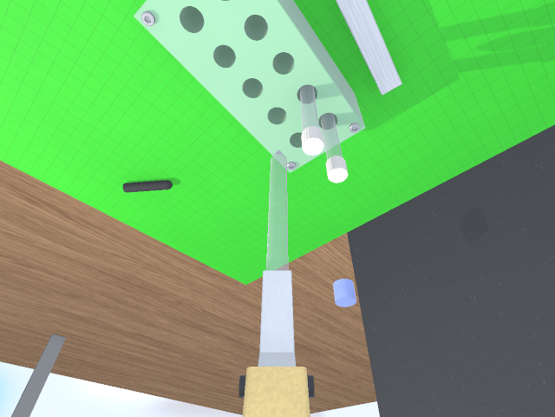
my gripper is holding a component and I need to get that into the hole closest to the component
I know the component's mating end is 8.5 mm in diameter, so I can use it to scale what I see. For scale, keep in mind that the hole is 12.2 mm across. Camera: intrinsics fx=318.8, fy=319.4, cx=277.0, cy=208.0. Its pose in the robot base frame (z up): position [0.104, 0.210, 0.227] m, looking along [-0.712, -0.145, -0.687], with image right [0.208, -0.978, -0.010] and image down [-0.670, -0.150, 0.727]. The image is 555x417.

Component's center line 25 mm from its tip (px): x=278, y=182
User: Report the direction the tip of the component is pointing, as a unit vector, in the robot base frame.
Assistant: [0.00, 0.00, -1.00]
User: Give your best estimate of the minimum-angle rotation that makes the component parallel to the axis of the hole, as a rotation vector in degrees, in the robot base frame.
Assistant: [0, 0, 0]
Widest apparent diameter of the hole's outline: 19 px
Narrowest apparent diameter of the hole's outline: 17 px
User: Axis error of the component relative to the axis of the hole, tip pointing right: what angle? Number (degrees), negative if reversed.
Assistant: 0
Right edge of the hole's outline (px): x=286, y=116
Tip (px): x=278, y=151
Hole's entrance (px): x=277, y=116
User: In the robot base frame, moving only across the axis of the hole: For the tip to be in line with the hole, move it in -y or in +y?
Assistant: +y
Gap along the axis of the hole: 37.2 mm
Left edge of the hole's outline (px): x=267, y=115
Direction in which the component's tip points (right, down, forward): [0.01, -0.73, 0.69]
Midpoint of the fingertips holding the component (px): x=277, y=290
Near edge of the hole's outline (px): x=277, y=107
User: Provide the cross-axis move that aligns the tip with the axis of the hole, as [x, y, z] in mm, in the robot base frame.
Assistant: [-0.4, 1.3, 0.0]
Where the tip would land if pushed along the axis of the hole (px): x=279, y=115
